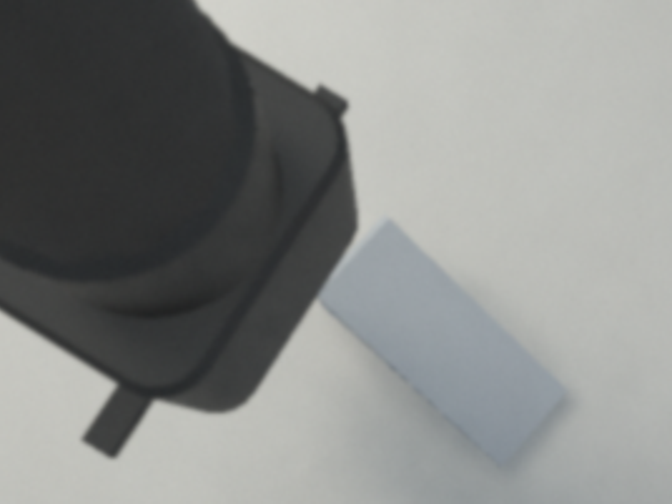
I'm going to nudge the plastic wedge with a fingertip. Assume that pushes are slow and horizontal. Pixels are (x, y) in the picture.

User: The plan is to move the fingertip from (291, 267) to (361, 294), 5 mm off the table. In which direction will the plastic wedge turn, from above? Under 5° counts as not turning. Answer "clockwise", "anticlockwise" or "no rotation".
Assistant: no rotation
